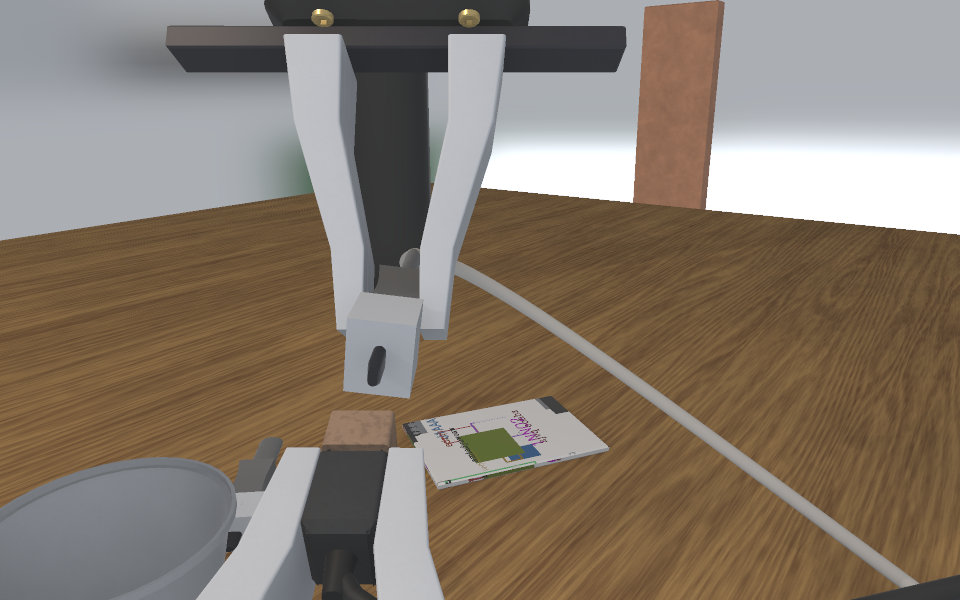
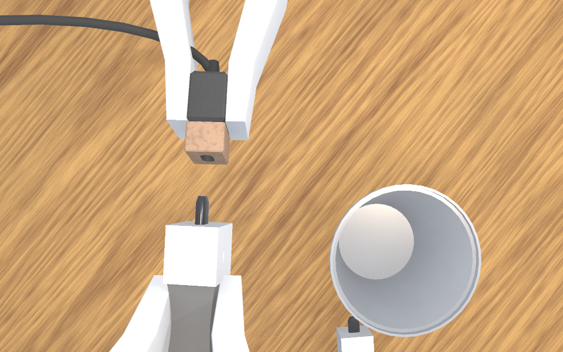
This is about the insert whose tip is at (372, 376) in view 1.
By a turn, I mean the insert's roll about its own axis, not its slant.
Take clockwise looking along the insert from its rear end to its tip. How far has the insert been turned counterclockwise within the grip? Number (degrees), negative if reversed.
6.9
